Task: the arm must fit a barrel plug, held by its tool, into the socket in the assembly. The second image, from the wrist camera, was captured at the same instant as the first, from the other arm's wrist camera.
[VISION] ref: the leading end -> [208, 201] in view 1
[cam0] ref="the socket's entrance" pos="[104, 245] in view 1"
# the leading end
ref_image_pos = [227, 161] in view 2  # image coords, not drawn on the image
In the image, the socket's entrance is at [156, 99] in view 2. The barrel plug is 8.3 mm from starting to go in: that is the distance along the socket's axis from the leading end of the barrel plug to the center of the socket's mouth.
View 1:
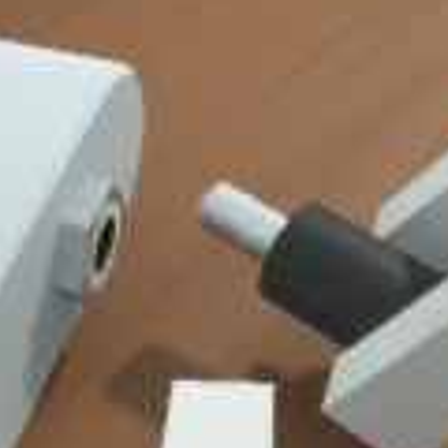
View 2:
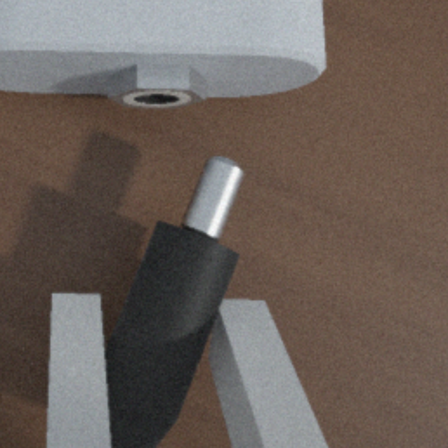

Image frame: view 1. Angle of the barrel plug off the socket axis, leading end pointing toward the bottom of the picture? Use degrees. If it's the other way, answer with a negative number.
-17
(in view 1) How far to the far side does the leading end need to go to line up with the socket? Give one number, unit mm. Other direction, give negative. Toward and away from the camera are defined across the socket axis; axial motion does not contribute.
-6.8
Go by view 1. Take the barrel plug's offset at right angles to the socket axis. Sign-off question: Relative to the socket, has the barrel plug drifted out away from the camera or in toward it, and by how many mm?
Out away from the camera, 6.8 mm
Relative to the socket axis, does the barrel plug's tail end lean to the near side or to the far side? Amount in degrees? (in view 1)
14° to the near side
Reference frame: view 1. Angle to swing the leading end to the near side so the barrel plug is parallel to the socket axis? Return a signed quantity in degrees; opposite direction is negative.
14
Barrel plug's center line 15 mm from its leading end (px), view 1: [323, 269]
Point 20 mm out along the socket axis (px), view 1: [293, 286]
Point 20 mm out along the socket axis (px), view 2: [157, 248]
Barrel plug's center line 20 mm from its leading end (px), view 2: [172, 302]
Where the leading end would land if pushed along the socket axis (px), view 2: [226, 101]
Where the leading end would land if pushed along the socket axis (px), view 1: [135, 186]
